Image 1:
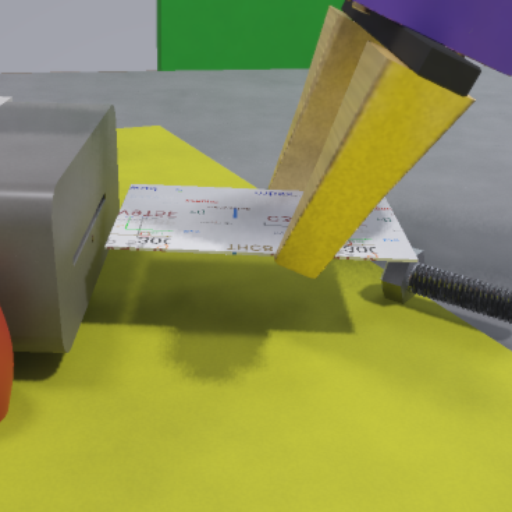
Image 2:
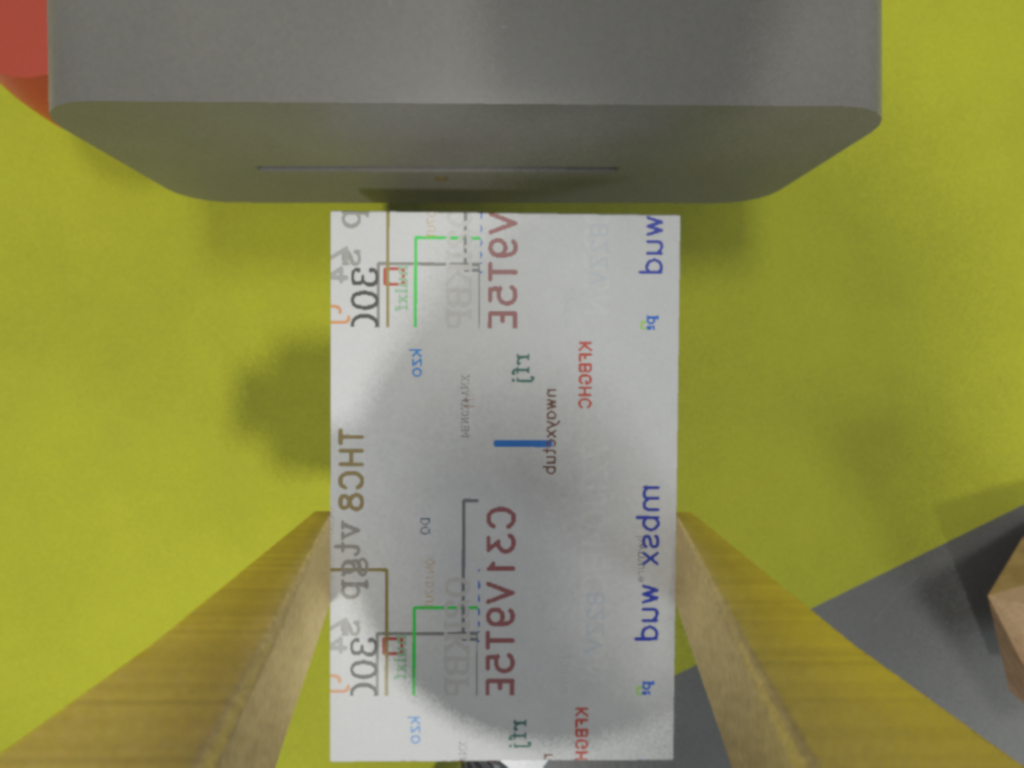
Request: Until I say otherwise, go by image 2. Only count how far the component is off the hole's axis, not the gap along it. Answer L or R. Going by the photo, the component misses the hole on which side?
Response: R
